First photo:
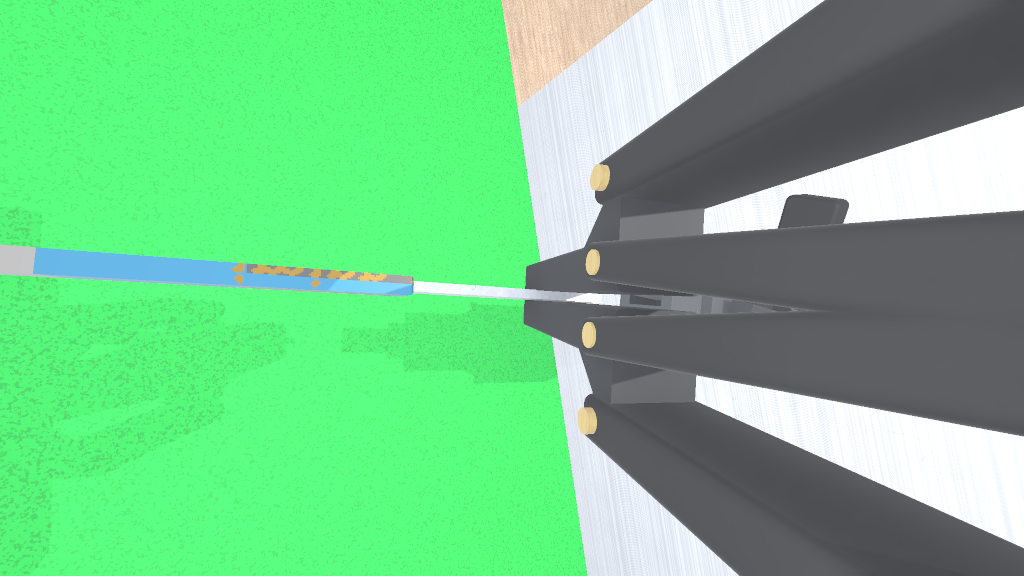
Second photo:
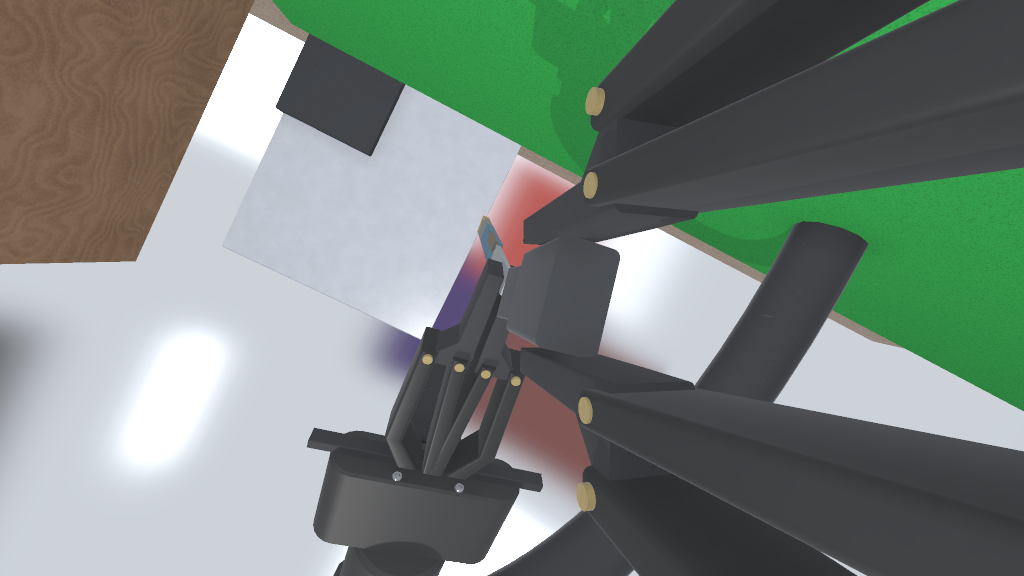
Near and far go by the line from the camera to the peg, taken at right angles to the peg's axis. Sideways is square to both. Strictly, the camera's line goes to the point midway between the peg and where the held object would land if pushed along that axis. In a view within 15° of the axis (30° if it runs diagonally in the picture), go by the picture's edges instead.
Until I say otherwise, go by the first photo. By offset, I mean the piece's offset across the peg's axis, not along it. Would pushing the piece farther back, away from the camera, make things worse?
Yes
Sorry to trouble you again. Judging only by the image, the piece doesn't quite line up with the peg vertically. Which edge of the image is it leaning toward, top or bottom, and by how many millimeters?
Top, 0.7 mm
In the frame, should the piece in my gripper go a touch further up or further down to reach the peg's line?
down
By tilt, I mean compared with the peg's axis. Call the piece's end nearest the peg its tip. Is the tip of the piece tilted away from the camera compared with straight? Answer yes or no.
no
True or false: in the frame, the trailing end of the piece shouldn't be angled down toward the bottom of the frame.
True
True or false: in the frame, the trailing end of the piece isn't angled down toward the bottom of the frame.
False
